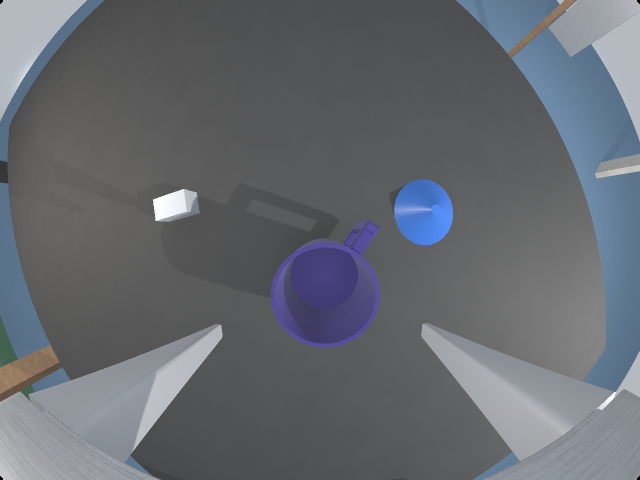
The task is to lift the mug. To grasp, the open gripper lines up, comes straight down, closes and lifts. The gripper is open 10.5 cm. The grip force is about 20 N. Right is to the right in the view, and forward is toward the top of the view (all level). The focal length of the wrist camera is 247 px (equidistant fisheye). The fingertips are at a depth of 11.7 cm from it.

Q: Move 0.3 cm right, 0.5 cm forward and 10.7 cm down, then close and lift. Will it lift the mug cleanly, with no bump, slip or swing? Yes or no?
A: Yes

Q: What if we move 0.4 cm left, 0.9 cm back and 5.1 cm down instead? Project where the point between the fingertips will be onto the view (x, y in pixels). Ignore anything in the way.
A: (316, 317)

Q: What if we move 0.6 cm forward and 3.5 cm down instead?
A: (321, 303)

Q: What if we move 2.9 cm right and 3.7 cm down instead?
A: (367, 311)

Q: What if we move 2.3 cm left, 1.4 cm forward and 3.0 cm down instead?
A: (284, 293)
